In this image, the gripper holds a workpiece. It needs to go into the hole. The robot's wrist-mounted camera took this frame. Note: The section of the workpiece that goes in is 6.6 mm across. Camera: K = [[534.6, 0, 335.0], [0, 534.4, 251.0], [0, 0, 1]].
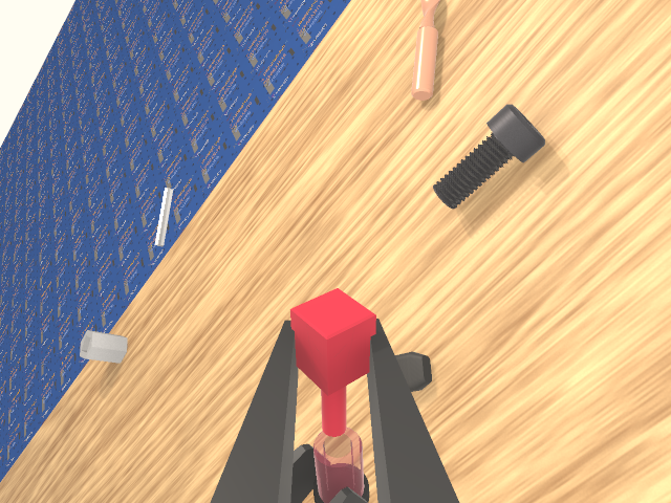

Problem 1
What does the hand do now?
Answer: Tilt the workpiece's back end 3° to the left and 2° nearer to the camera, pivoting on its tip. Move the workpiece 2 mm further from the camera. Then push it straight in.
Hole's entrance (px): [337, 445]
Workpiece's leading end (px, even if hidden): [334, 429]
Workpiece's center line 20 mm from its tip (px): [333, 373]
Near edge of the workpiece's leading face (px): [334, 436]
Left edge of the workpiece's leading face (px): [325, 429]
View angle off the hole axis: 38°
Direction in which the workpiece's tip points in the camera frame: [0.01, 0.87, 0.50]
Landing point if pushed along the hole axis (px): [336, 452]
